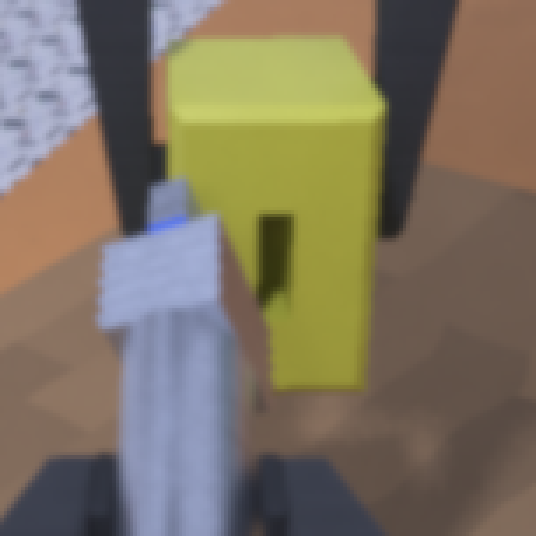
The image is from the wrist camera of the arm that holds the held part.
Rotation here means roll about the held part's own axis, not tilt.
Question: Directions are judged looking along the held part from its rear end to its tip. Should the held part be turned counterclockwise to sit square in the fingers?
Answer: No

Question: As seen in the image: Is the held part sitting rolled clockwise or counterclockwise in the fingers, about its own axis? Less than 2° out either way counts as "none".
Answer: Counterclockwise
